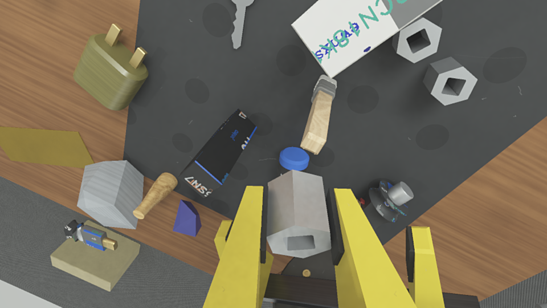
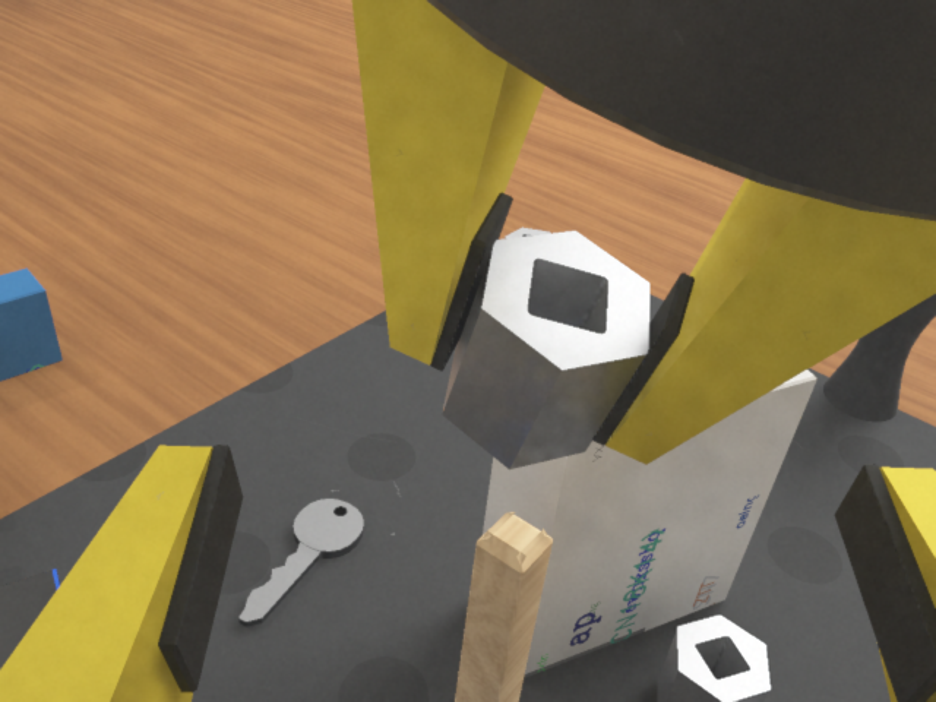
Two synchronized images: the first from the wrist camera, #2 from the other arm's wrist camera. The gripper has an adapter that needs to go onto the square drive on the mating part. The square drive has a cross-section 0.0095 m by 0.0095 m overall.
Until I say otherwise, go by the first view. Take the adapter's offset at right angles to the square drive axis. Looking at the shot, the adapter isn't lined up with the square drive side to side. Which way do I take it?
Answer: Right
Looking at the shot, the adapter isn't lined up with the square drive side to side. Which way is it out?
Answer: Left
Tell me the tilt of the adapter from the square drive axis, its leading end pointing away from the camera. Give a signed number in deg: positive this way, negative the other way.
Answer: -10
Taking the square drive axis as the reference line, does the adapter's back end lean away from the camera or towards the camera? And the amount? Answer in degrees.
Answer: 10 degrees away
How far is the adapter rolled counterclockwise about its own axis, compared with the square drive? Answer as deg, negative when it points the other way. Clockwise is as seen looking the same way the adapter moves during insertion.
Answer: +31
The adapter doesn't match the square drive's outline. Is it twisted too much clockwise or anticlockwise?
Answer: anticlockwise
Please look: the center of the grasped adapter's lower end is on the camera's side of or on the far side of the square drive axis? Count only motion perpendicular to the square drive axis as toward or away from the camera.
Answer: far side
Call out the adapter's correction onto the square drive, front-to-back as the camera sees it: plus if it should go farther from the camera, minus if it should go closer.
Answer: -2.7 mm
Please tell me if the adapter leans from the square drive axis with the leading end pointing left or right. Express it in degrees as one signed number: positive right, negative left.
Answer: -13
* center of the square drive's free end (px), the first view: (312, 145)
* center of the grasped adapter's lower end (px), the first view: (296, 188)
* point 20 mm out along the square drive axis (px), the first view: (307, 170)
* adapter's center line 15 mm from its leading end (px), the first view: (298, 222)
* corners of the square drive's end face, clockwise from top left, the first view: (308, 135), (323, 143), (316, 155), (301, 148)
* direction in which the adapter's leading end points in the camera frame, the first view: [0.02, -0.71, 0.70]
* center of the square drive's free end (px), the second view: (516, 533)
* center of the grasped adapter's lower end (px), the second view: (518, 400)
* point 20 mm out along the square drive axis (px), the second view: (532, 442)
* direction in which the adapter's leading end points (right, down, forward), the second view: [-0.23, 0.61, 0.76]
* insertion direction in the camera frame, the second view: [-0.09, 0.80, 0.59]
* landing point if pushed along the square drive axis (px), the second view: (496, 539)
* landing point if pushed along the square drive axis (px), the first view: (306, 149)
